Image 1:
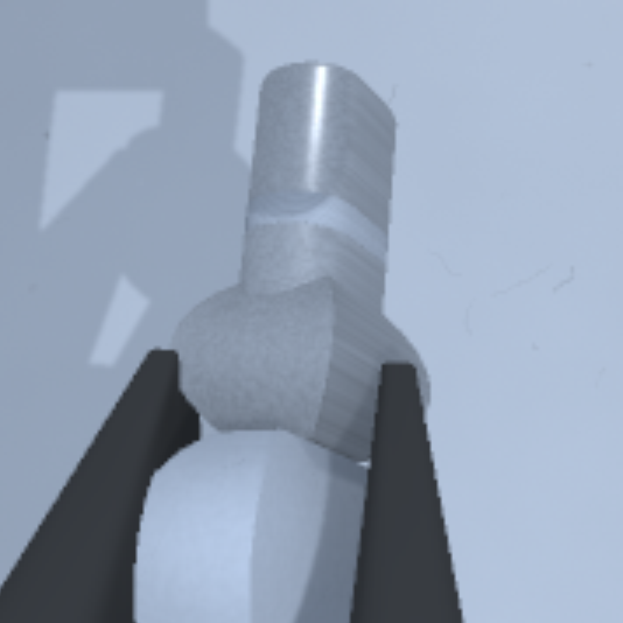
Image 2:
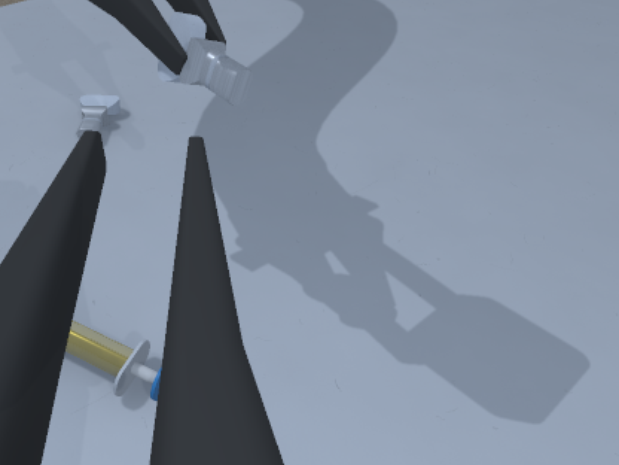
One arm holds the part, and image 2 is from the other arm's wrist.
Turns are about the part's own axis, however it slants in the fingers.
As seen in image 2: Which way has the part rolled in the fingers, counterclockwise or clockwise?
Clockwise
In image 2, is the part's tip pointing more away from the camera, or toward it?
Toward
